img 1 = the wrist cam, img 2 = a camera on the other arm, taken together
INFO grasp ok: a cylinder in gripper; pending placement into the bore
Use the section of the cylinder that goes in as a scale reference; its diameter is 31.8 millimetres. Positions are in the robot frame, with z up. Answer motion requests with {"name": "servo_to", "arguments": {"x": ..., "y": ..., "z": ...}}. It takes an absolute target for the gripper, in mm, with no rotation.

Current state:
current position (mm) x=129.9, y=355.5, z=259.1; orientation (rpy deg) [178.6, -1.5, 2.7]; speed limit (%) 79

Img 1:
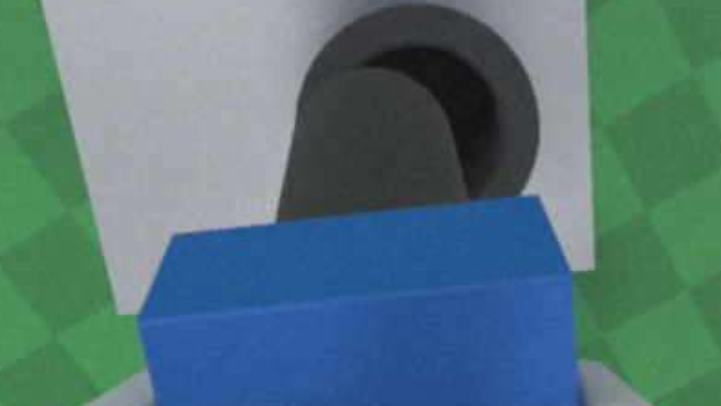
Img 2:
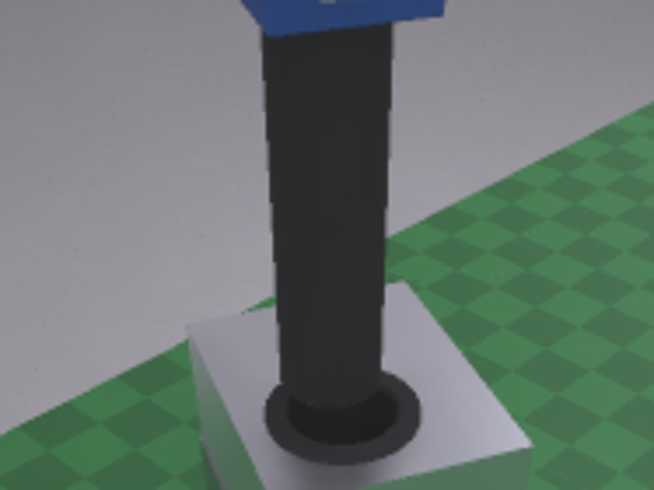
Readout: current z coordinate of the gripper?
259.1
